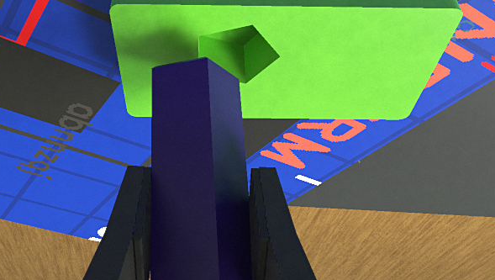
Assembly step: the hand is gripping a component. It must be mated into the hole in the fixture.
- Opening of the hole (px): [234, 56]
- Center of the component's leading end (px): [192, 77]
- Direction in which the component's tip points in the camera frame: [-0.05, -0.88, 0.46]
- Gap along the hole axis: 11.2 mm
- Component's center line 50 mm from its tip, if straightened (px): [187, 224]
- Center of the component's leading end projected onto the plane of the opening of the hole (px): [192, 52]
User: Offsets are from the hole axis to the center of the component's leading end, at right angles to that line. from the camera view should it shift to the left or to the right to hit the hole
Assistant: to the right
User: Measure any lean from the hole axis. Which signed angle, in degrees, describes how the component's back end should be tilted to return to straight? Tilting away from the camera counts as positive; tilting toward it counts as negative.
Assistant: -12°
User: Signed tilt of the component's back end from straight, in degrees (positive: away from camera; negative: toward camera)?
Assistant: +12°
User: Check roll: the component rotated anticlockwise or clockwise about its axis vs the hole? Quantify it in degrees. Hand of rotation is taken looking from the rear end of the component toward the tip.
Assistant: 0°
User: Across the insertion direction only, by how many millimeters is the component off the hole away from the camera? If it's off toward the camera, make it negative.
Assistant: -2.1 mm
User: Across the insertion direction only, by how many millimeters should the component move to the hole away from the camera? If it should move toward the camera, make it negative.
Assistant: +2.1 mm
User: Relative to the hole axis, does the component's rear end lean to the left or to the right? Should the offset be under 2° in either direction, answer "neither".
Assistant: Right
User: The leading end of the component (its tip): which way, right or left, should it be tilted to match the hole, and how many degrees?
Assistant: Right, 3°
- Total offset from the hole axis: 14.4 mm
